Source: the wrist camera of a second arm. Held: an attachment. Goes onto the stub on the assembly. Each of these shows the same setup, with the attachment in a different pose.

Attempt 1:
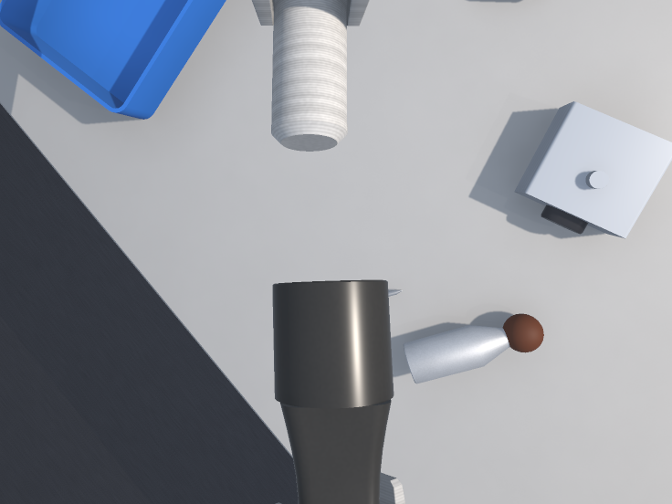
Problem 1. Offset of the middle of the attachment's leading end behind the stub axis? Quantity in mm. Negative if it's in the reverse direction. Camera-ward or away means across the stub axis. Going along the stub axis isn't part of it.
+3

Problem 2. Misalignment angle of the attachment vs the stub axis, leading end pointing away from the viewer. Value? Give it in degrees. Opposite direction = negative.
0

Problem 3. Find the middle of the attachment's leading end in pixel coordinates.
(329, 282)

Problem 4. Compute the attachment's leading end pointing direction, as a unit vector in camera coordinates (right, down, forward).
[-0.03, -0.99, 0.14]

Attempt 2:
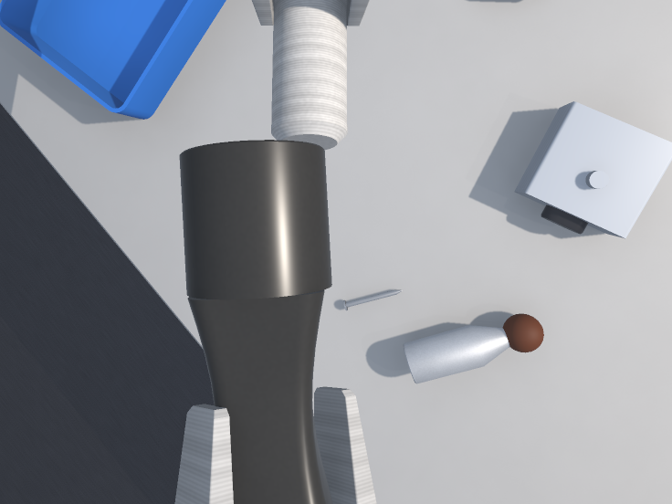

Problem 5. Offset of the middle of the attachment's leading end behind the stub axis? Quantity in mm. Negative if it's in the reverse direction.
-20

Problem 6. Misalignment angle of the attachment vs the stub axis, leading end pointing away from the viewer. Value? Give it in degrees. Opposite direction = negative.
-7

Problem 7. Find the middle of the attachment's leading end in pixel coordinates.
(253, 153)

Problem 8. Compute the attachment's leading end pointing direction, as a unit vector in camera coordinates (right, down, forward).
[-0.05, -1.00, 0.00]

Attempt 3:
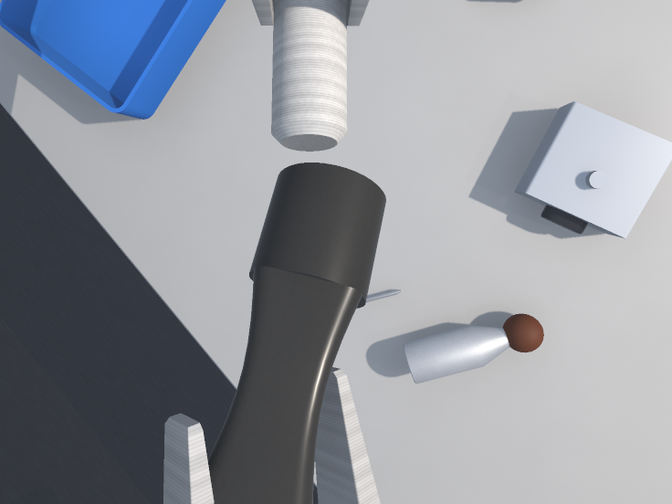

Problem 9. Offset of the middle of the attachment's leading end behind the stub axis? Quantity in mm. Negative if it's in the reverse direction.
+4

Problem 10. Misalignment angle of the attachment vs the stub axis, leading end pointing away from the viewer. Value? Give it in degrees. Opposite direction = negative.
+14

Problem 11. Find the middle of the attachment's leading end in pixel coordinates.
(331, 190)

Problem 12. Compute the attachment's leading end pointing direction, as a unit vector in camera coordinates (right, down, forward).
[0.24, -0.90, 0.36]

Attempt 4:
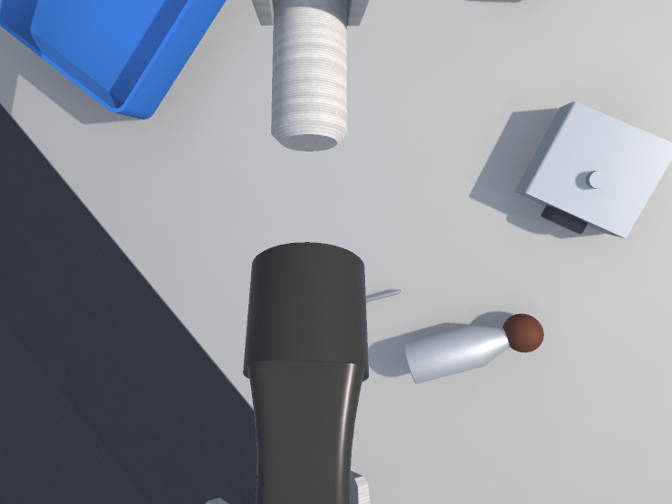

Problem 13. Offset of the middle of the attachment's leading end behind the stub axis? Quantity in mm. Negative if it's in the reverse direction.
+5

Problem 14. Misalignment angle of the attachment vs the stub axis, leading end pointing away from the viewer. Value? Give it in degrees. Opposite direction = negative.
+21

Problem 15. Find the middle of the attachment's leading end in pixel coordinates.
(308, 267)

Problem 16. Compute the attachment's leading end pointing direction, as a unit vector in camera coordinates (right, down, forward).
[0.02, -0.87, 0.49]

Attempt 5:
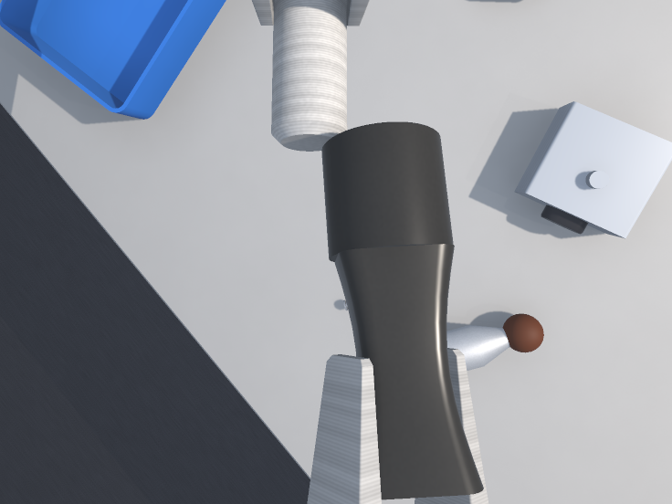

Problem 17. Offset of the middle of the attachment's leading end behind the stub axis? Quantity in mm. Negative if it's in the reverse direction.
-2

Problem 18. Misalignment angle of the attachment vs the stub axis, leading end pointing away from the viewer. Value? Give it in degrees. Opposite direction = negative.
+4

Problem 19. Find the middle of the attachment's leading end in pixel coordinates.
(380, 145)

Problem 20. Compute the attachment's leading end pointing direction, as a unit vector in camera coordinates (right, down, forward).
[-0.06, -0.98, 0.21]

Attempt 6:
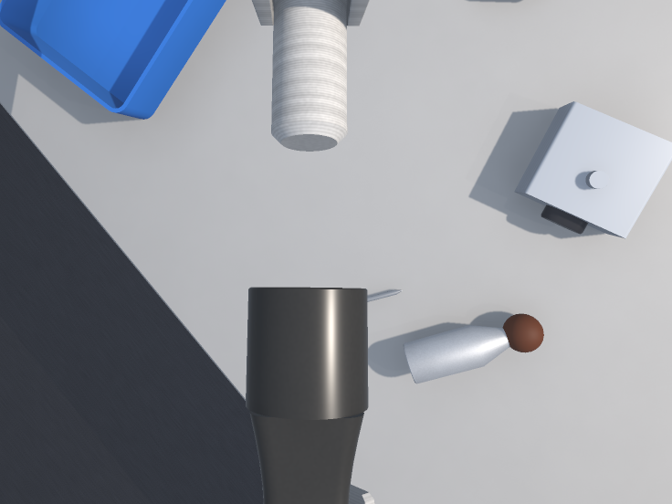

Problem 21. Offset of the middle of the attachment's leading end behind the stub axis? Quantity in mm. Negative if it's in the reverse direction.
0

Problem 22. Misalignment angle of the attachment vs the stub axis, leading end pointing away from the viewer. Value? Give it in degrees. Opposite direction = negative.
0

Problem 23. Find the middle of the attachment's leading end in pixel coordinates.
(307, 288)

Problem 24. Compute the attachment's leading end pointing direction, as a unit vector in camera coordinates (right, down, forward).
[0.01, -0.99, 0.14]
